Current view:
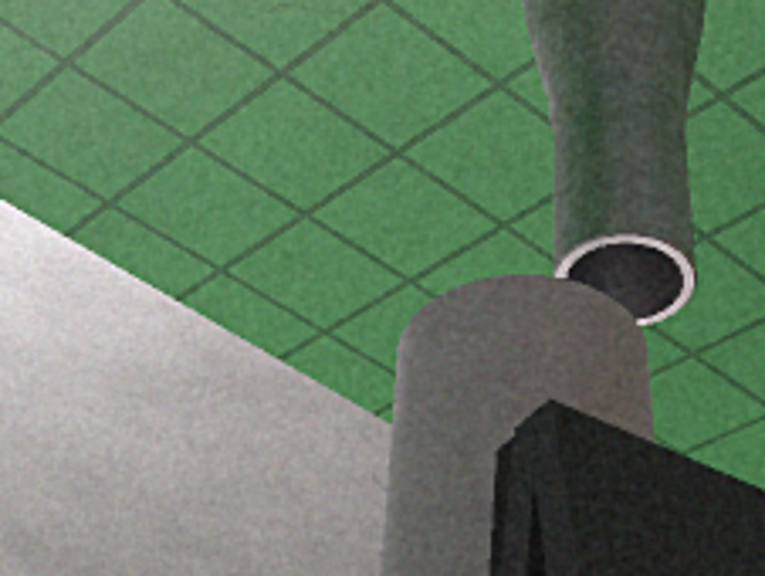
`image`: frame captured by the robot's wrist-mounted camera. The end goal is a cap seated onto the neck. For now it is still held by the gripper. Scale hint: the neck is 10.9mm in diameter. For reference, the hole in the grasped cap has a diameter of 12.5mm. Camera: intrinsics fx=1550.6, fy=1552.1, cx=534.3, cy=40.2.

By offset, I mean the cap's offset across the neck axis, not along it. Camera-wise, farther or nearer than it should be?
Nearer
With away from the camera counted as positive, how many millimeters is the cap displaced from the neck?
-5 mm
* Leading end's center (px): (522, 356)
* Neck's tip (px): (624, 282)
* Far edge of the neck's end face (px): (623, 329)
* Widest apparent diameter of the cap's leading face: 249 px
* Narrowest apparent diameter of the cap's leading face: 162 px
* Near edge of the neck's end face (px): (625, 233)
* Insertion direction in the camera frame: [0.02, -0.65, 0.76]
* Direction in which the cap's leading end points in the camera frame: [-0.01, -0.63, 0.78]
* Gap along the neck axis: 11 mm
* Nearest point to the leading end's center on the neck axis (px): (628, 401)
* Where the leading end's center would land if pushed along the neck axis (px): (526, 237)
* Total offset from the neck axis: 9 mm
